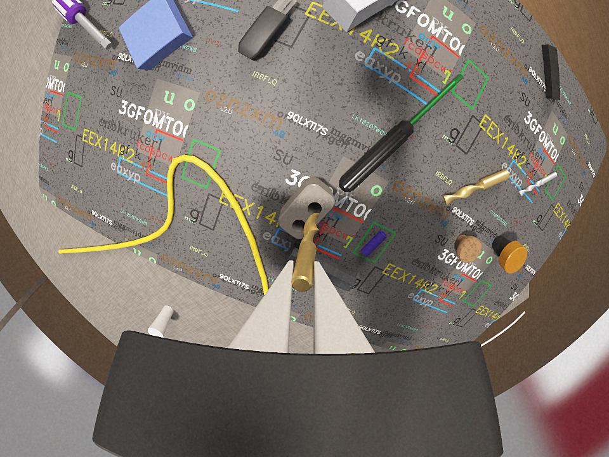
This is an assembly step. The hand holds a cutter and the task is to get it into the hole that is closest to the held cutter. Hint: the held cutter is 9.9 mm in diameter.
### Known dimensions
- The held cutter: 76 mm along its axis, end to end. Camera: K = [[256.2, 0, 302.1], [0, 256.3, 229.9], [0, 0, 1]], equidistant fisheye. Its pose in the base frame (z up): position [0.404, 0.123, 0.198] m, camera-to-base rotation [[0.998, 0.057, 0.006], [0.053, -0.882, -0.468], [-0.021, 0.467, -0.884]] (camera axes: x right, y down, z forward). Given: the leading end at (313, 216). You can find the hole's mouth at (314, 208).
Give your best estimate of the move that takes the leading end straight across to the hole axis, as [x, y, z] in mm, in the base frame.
[1.0, 2.6, 0.0]

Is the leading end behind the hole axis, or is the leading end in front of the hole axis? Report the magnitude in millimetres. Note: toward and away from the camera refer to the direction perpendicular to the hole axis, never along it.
Behind, 2.4 mm

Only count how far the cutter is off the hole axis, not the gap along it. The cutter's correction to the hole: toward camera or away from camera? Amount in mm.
Toward camera, 2.4 mm.

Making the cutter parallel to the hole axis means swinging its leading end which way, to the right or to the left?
Left

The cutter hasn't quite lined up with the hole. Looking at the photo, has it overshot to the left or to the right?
It has overshot to the left.

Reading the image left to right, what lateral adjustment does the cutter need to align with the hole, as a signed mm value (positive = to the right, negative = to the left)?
+1.3 mm

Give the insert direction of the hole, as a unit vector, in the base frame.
[0.00, 0.00, -1.00]

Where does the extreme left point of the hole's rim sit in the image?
(307, 208)

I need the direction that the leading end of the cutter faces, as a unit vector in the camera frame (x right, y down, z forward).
[0.11, -0.47, 0.88]

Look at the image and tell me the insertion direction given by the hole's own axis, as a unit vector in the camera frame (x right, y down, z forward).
[0.02, -0.47, 0.88]

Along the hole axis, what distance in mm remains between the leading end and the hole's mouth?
9.4 mm

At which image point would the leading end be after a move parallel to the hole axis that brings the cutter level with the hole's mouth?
(313, 211)

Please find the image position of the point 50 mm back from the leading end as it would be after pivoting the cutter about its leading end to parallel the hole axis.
(314, 255)
